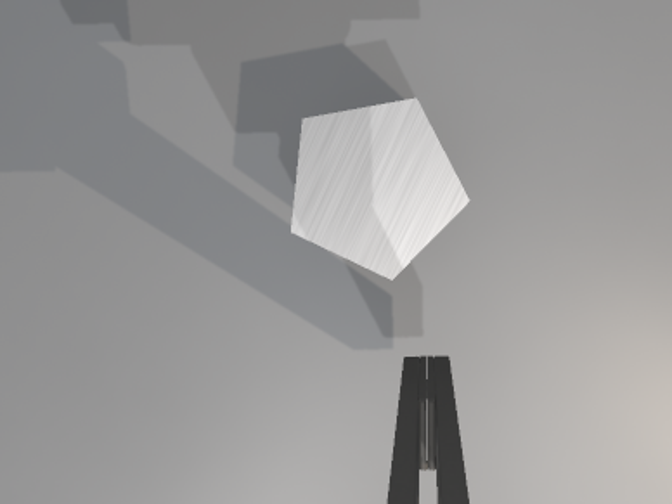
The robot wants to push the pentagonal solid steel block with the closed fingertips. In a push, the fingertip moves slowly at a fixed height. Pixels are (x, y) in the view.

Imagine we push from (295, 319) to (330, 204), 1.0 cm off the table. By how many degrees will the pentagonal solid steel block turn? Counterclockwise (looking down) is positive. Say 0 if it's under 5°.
-25
